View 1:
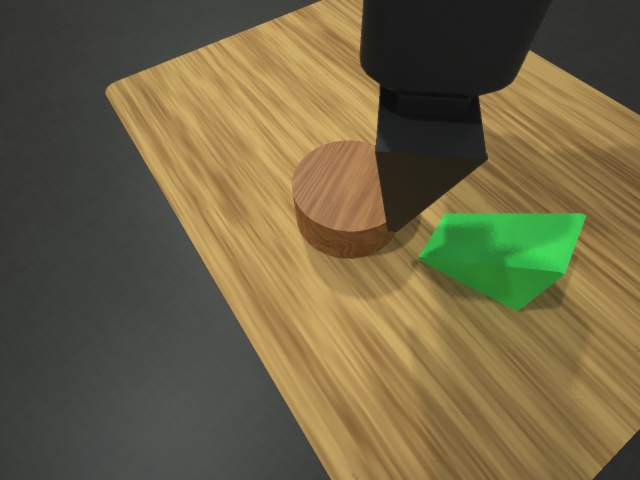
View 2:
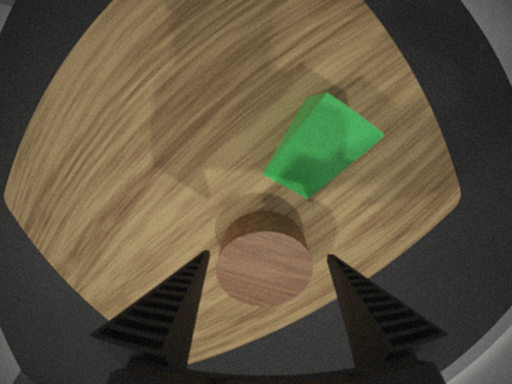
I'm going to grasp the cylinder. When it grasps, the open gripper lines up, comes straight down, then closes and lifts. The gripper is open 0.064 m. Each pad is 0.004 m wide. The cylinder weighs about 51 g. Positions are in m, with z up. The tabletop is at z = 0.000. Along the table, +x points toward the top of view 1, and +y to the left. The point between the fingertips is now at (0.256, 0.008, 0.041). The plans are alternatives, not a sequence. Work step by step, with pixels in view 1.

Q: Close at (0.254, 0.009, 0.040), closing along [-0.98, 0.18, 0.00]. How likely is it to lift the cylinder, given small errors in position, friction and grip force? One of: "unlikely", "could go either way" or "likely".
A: Open fingertips: (385, 230) and (396, 130)
Their height above the table: 0.040 m
Way in: clear.
Between the pads: nothing. They close 0.011 m short of it.
Answer: unlikely

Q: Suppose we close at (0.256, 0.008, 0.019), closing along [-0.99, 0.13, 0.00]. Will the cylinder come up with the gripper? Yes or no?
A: Open fingertips: (386, 249) and (390, 155)
Their height above the table: 0.019 m
Way in: clear.
The fingers overlap it by 0.010 m from their tips.
They meet a corner or a slope.
That's too steep for friction to hold.
Answer: No
